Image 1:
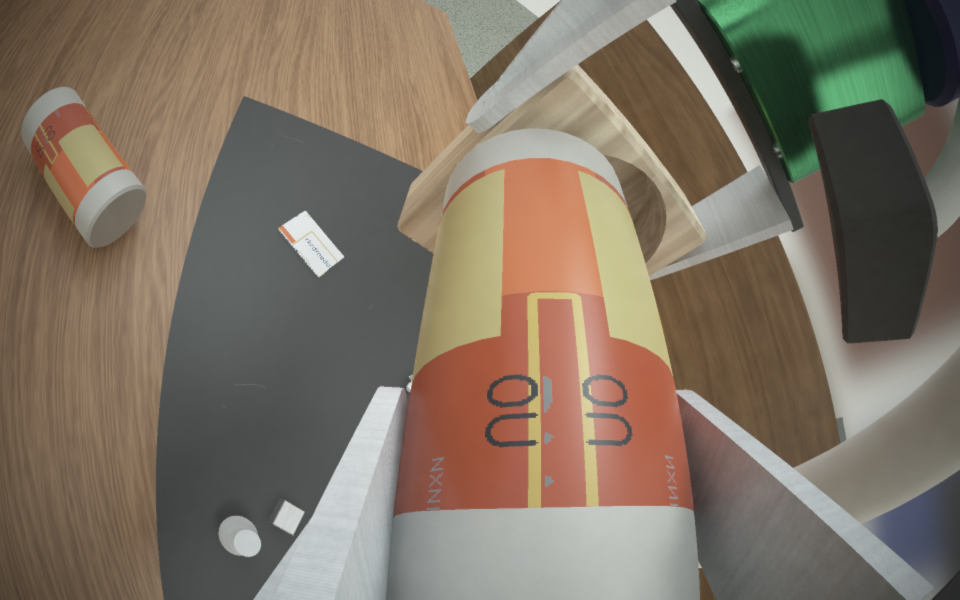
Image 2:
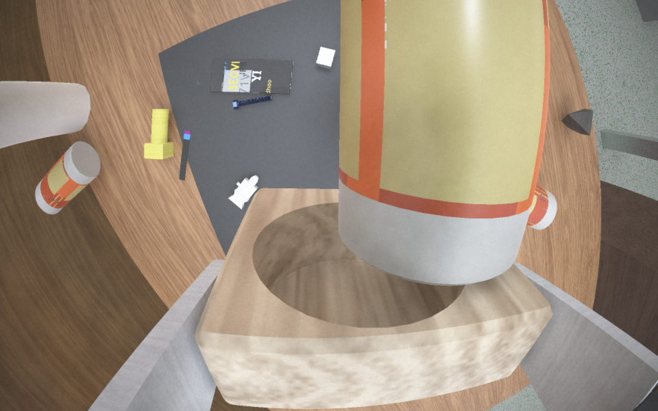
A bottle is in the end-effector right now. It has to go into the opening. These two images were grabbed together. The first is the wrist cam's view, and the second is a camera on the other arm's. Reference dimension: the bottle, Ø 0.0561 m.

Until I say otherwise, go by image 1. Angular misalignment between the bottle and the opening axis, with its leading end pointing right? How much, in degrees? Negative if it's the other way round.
1.1
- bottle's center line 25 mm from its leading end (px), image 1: (537, 258)
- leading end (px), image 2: (428, 234)
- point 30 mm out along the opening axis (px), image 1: (594, 296)
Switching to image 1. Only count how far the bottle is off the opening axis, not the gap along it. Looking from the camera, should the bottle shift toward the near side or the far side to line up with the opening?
Far side
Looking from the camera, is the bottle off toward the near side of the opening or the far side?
Near side
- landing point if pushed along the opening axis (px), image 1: (533, 200)
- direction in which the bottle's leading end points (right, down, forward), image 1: [0.05, -0.78, 0.62]
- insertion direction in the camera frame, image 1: [0.05, -0.74, 0.67]
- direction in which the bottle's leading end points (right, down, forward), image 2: [-0.01, 0.93, 0.37]
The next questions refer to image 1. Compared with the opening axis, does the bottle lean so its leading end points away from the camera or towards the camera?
towards
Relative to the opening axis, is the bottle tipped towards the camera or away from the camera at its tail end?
away
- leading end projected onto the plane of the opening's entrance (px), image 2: (427, 238)
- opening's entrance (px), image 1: (582, 231)
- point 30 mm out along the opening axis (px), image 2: (373, 139)
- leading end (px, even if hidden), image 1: (533, 203)
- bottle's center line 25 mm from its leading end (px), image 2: (439, 153)
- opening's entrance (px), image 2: (362, 245)
